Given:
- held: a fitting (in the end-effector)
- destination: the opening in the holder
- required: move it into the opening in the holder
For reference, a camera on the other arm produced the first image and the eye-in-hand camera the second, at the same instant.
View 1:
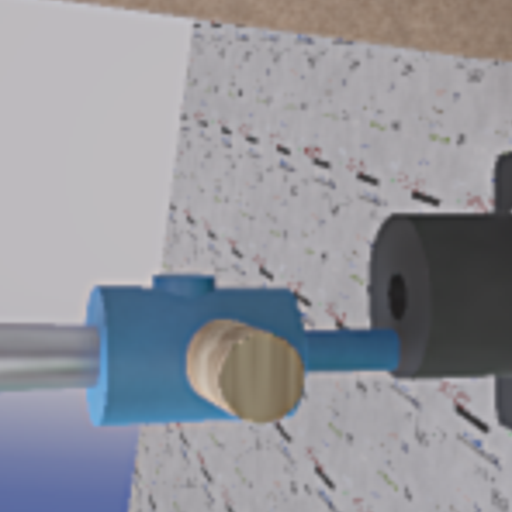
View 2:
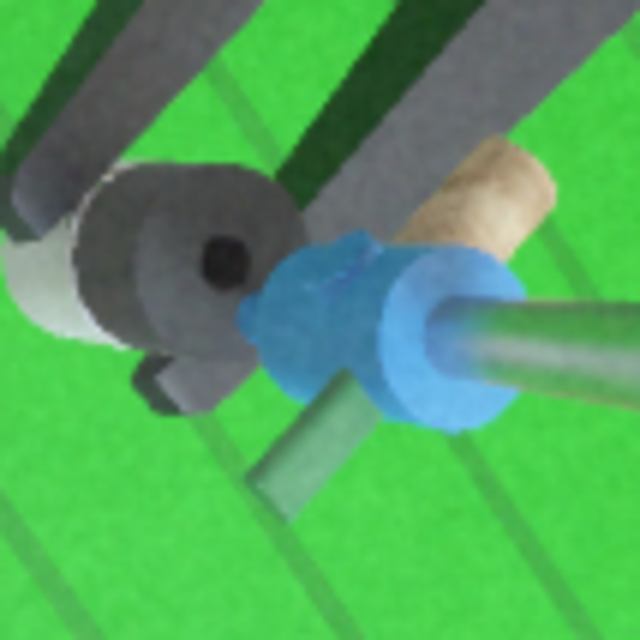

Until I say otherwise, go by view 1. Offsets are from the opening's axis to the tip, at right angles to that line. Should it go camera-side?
Yes.

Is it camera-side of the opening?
No.

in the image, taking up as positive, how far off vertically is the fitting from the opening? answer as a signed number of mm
-4.4 mm

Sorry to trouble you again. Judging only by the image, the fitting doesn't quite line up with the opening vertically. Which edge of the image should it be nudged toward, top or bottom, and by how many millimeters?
Top, 4.4 mm

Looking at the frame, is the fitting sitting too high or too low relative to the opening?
Too low
